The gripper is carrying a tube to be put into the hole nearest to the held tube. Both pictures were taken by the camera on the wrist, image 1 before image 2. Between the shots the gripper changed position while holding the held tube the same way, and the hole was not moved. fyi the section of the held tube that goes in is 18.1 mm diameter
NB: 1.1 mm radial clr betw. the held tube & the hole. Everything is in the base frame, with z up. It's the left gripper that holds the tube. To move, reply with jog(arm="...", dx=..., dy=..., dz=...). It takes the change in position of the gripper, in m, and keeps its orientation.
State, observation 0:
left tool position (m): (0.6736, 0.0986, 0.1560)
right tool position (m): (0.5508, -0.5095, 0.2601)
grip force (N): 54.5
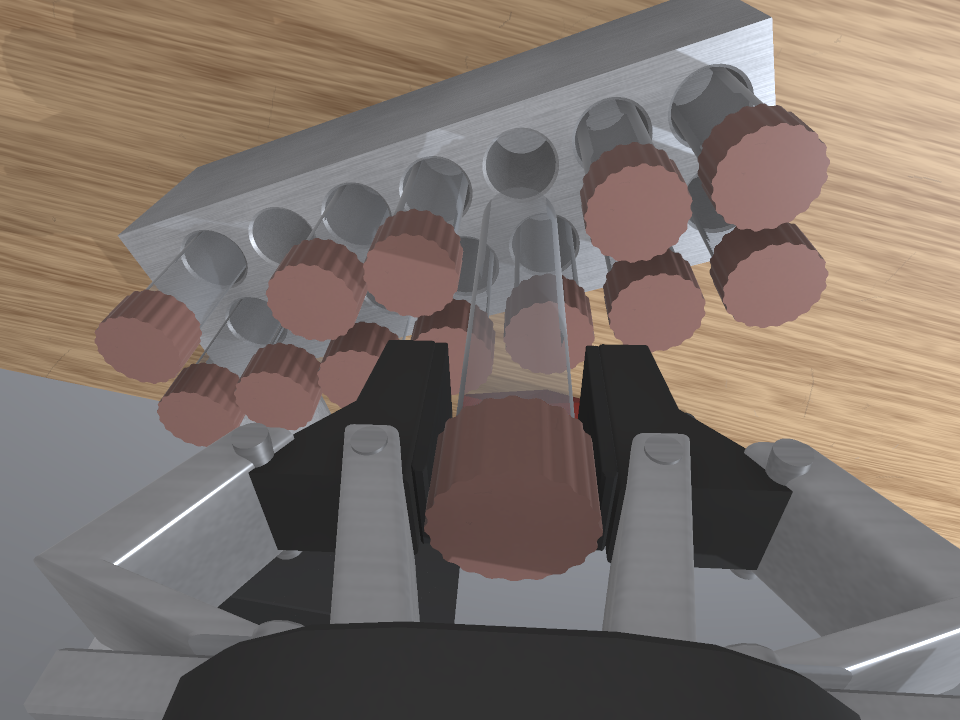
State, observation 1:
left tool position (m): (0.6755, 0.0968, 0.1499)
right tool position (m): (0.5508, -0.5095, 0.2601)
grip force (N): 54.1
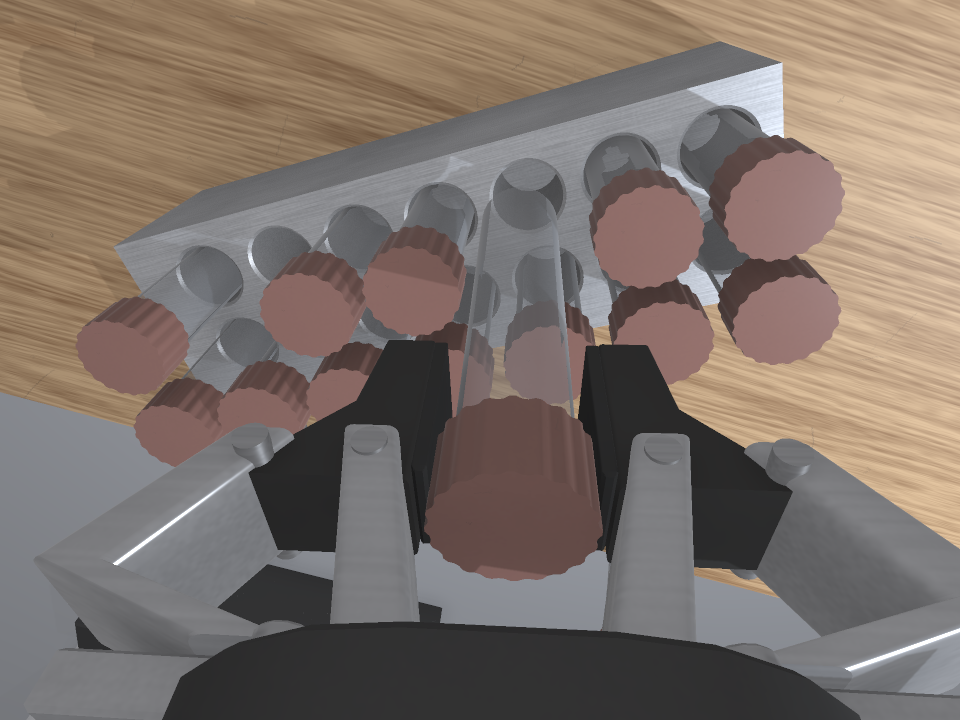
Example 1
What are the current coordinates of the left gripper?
(0.6755, 0.0968, 0.1499)
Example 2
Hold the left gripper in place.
jog(arm="left", dx=0.0000, dy=0.0000, dz=0.0000)
